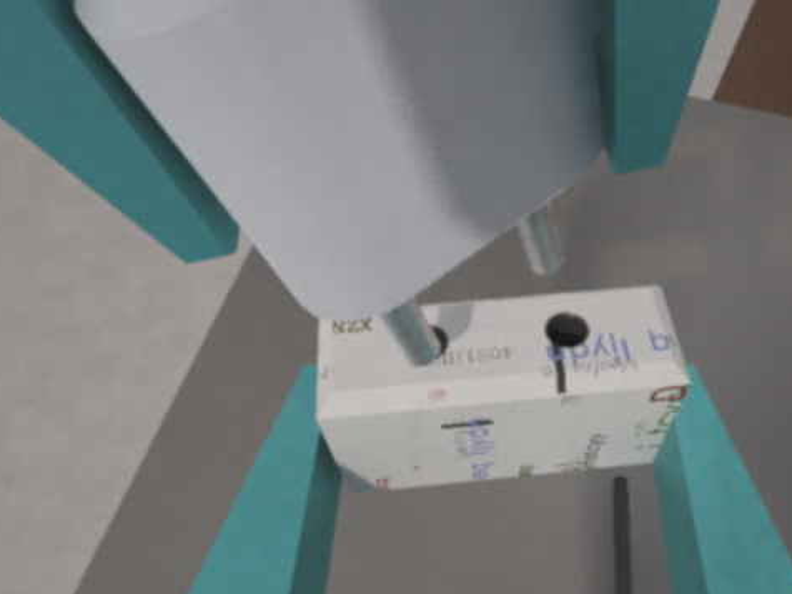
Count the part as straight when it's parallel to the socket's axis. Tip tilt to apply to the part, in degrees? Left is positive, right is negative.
+16°
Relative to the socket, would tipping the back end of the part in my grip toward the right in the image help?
Yes
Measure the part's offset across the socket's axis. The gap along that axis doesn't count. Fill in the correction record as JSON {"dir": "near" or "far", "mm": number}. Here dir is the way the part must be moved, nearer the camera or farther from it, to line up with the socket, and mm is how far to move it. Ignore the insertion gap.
{"dir": "far", "mm": 1.6}
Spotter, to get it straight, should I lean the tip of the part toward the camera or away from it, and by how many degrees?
Away from the camera, 3°
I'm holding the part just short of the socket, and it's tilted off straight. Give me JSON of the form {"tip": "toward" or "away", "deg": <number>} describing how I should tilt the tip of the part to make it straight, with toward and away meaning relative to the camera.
{"tip": "away", "deg": 3}
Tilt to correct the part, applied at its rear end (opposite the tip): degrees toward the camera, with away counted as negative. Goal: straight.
3°
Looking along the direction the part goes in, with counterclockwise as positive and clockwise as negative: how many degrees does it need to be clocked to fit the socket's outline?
-28°
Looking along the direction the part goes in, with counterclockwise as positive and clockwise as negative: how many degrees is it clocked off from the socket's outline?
28°
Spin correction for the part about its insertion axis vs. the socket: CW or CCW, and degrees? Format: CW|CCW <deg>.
CW 28
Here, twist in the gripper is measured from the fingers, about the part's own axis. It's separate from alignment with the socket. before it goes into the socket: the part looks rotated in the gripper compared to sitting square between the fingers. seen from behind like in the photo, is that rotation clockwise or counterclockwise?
counterclockwise
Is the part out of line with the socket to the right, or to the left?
left
